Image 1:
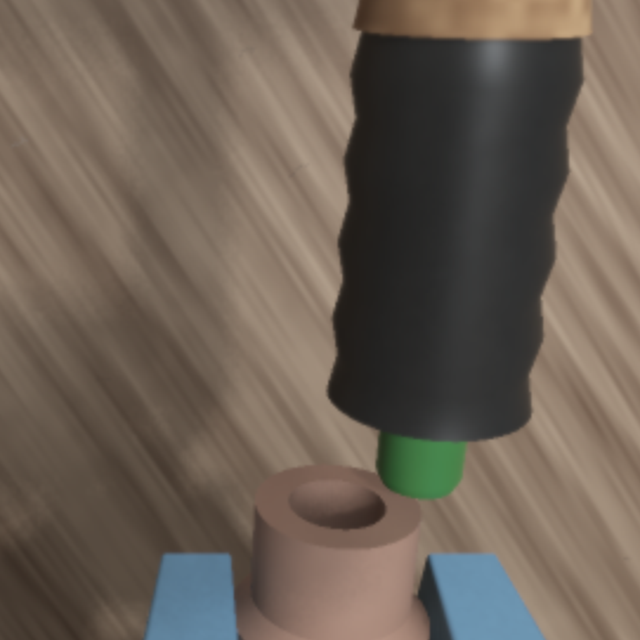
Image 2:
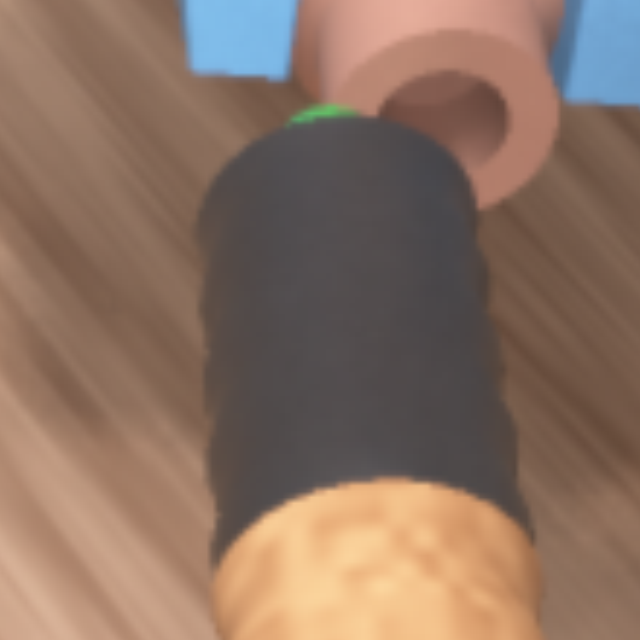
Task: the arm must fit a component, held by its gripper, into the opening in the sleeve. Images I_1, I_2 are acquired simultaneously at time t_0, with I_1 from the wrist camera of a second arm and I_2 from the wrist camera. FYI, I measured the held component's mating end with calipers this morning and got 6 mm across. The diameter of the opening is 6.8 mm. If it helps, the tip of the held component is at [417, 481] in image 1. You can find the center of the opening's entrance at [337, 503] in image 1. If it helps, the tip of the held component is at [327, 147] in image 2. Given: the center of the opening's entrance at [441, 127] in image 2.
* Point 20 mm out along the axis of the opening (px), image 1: [358, 229]
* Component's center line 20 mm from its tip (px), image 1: [448, 205]
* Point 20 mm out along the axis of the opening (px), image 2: [486, 396]
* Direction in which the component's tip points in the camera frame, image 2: [0.01, -0.73, 0.68]
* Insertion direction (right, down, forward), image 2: [0.01, -0.73, 0.68]
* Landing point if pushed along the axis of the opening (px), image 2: [325, 130]
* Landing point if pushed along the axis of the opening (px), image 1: [415, 498]

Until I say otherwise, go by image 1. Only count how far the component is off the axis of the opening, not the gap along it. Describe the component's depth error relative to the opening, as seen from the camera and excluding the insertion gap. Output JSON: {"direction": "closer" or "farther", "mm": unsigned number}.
{"direction": "farther", "mm": 2}

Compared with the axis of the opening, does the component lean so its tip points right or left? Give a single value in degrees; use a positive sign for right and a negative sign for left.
0

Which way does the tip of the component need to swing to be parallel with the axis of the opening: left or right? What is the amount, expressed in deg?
0°

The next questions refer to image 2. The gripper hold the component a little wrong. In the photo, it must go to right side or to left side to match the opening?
Right side

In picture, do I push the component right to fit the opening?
Yes
